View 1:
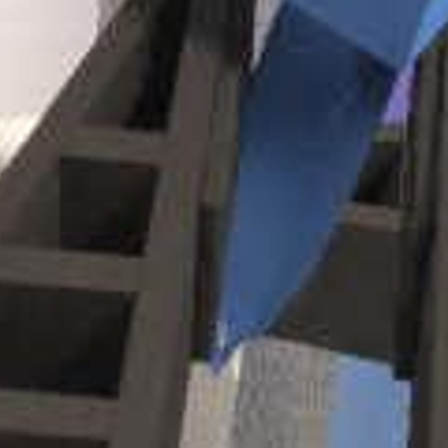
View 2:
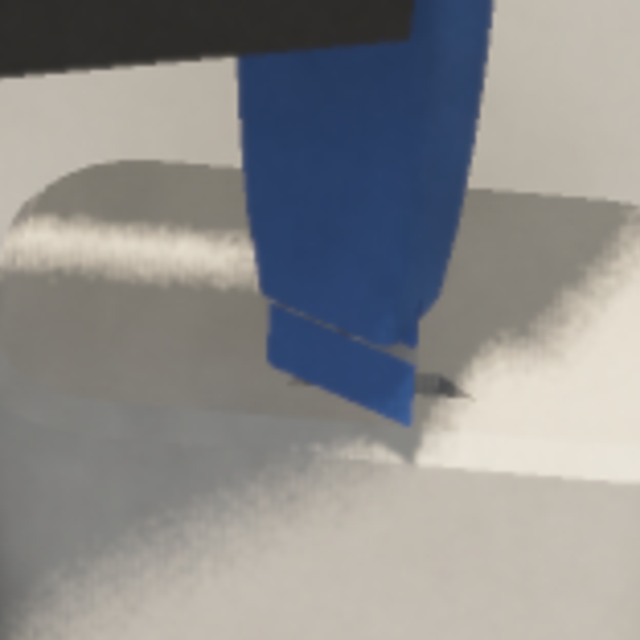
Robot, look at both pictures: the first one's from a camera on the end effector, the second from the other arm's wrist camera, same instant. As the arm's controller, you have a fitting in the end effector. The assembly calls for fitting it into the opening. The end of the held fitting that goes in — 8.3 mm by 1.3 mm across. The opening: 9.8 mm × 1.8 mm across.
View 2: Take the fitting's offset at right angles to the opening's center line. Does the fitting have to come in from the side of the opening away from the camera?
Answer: No
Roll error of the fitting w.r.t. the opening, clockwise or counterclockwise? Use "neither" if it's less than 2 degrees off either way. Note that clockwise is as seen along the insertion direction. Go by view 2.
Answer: Clockwise
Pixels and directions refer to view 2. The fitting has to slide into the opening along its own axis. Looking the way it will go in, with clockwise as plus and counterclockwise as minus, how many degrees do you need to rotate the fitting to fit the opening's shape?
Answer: -28°
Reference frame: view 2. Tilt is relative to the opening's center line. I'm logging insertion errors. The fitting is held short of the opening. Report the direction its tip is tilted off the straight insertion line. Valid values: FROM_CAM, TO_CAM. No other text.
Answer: FROM_CAM
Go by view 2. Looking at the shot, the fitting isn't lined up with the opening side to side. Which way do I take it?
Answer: Right
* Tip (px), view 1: (236, 337)
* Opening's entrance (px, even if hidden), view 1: (179, 328)
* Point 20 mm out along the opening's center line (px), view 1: (205, 159)
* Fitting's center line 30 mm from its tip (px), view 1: (323, 82)
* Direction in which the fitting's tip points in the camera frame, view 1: [-0.25, 0.74, 0.63]
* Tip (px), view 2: (344, 389)
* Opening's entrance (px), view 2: (381, 380)
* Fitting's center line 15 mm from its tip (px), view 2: (357, 146)
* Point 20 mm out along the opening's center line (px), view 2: (413, 42)
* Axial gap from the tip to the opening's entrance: 2.5 mm
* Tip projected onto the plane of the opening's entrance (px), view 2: (341, 429)
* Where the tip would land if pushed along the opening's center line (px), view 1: (232, 356)
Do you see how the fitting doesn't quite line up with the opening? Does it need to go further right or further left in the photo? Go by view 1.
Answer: It needs to go further left.
